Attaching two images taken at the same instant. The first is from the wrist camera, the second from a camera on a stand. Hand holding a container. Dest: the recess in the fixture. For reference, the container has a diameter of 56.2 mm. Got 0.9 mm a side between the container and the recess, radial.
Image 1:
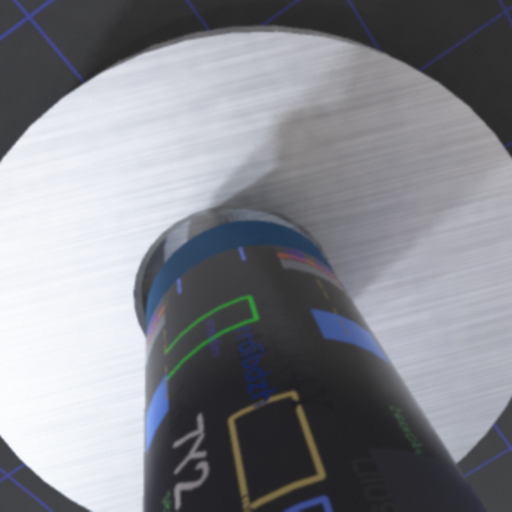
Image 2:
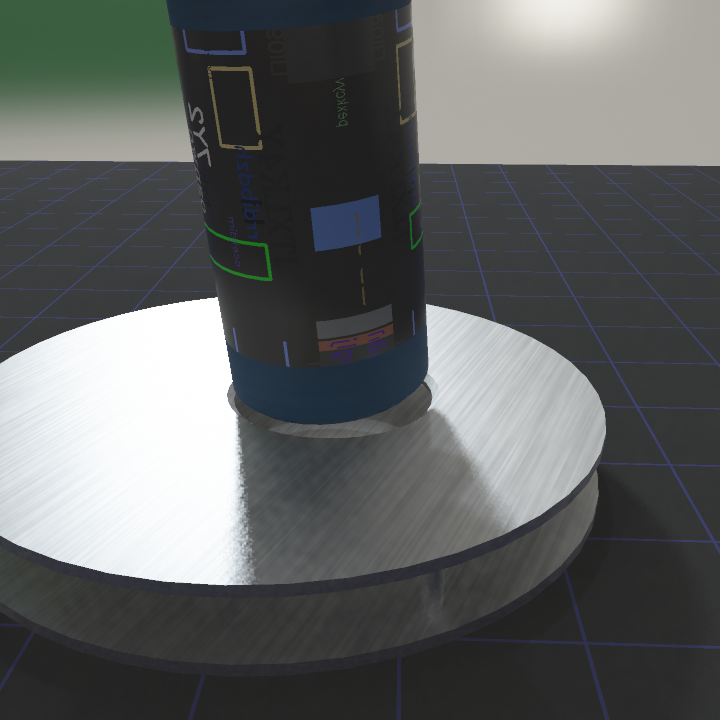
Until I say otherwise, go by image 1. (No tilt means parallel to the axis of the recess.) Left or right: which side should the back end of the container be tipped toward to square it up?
Left

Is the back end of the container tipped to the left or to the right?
right

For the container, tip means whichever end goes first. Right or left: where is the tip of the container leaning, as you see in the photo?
left

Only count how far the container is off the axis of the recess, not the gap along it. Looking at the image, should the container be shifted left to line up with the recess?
Yes

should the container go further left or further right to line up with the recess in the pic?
further left

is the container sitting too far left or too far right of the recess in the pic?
too far right

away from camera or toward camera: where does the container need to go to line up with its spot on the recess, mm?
away from camera, 1.1 mm

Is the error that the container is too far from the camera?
No
